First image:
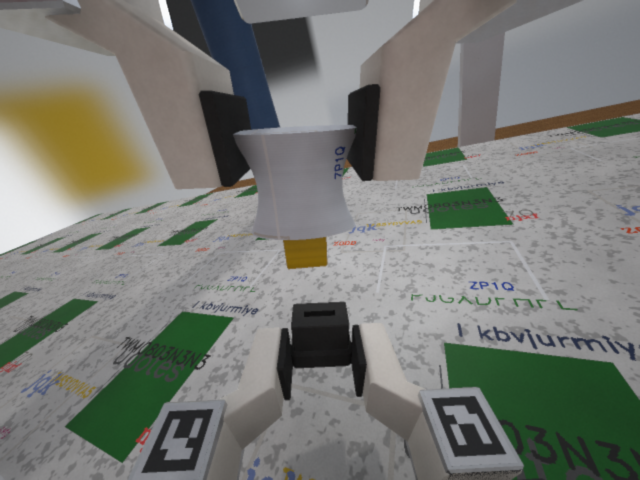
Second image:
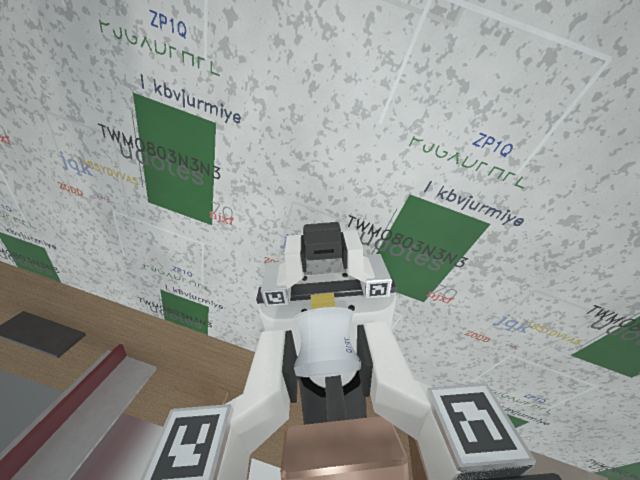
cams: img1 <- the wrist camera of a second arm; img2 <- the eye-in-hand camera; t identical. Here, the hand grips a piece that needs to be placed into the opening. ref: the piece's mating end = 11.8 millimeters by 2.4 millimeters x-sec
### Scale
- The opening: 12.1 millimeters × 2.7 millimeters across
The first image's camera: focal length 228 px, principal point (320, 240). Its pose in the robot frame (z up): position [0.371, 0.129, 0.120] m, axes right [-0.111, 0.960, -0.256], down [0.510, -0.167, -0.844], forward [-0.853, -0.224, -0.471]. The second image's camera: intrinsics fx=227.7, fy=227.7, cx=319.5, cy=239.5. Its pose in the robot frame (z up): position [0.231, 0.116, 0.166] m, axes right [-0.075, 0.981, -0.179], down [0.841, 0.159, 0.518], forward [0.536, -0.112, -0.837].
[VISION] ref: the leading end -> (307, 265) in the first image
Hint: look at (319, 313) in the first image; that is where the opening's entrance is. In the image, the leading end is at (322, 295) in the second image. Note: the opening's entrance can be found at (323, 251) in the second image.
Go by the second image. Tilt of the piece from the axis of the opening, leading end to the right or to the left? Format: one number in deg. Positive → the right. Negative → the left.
+1

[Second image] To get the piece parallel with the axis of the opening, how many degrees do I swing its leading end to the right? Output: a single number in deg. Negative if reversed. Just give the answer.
-1

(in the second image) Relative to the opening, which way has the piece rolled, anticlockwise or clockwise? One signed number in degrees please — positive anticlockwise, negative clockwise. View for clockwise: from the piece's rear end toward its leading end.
+3

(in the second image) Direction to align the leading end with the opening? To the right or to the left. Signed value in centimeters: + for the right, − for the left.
+0.3

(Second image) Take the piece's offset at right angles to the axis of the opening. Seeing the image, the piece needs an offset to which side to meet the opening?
The right

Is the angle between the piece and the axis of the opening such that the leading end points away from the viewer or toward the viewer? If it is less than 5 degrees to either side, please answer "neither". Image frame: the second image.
neither

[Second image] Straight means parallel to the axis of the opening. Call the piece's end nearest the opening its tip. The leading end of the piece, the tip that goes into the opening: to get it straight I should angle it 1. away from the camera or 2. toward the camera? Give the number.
1

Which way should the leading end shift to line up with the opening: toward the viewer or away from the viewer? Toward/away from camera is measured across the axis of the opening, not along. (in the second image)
Toward

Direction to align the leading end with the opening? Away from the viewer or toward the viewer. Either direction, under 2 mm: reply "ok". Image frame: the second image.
Toward

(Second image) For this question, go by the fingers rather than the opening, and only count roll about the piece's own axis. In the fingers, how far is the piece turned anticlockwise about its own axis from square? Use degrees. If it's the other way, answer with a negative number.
+3
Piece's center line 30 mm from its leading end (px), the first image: (298, 161)
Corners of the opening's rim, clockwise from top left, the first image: (304, 311), (335, 310), (335, 315), (303, 317)
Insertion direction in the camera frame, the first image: [0.03, 0.87, 0.50]
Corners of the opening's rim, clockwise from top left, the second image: (313, 250), (333, 249), (334, 252), (314, 254)
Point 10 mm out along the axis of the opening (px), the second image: (325, 261)
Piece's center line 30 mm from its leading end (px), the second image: (326, 351)
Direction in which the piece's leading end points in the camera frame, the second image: [-0.04, -0.56, 0.83]
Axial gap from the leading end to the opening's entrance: 2.8 cm
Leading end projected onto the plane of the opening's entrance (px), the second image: (319, 261)
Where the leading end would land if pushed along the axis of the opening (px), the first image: (312, 329)
